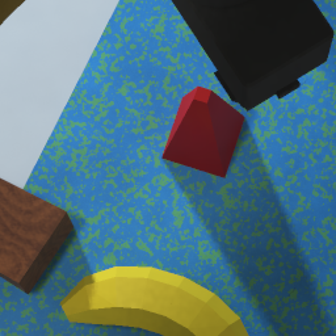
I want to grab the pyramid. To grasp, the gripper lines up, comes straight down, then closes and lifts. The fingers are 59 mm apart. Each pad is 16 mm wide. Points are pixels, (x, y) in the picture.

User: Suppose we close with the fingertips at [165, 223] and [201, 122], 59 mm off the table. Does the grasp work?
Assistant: No.
